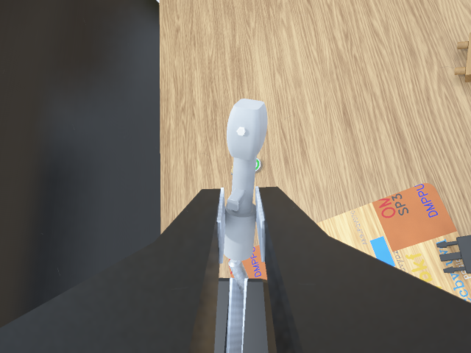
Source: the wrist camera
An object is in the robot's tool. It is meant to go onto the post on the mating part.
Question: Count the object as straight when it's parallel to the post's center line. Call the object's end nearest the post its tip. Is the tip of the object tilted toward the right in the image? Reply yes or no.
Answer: no

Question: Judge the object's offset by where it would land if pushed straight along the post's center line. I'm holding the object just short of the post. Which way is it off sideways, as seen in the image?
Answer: Right.

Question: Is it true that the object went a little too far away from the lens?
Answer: No
